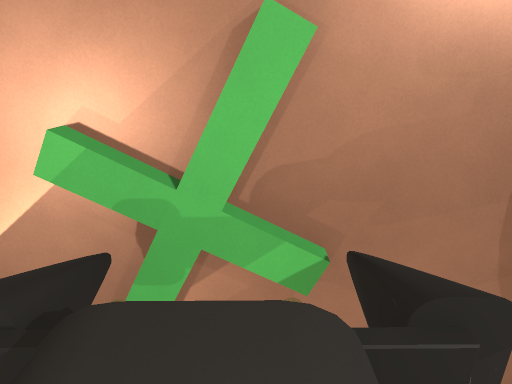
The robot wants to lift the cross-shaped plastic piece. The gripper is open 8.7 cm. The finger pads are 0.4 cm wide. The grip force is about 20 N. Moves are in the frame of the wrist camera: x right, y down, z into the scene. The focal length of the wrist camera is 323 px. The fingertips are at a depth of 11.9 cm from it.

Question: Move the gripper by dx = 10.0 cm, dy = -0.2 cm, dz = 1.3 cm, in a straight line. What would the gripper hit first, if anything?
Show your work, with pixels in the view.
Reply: Path of the gripper's tip: [229, 257] to [475, 245]
Height above the table: 1.4 cm to 0.1 cm
After 2.4 cm, a finger hits the cross-shaped plastic piece at [173, 259].
Answer: The cross-shaped plastic piece
